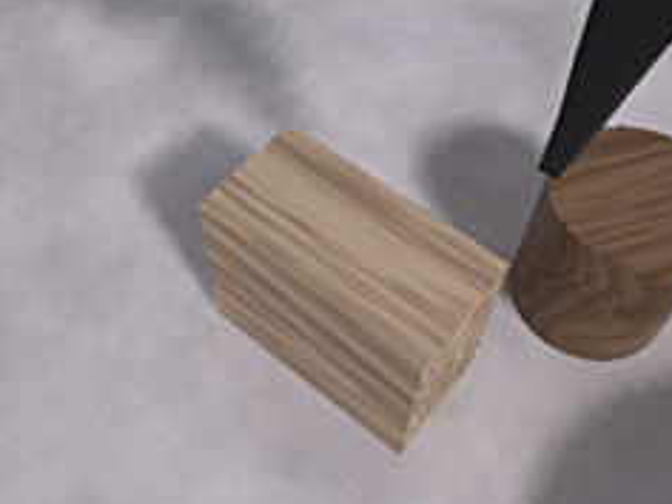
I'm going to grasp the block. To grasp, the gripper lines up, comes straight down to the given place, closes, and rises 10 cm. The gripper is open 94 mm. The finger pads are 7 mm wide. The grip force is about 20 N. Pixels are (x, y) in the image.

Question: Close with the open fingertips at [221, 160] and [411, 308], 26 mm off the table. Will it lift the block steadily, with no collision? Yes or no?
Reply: No
